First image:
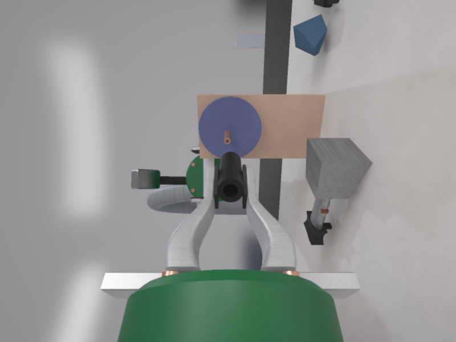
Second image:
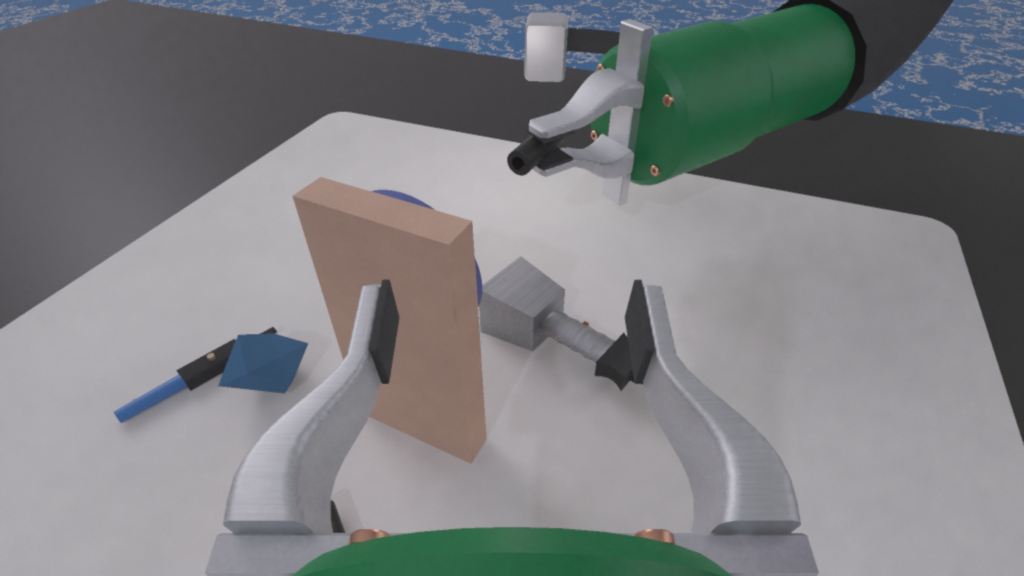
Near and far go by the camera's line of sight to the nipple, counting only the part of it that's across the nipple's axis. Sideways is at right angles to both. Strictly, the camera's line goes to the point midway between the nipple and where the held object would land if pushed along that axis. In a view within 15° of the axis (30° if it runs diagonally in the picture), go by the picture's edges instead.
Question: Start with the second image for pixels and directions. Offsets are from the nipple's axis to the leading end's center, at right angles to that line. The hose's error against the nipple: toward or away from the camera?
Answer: Away

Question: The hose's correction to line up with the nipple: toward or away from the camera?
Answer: Toward

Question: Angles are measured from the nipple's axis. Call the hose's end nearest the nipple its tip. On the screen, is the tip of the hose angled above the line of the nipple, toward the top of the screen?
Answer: Yes
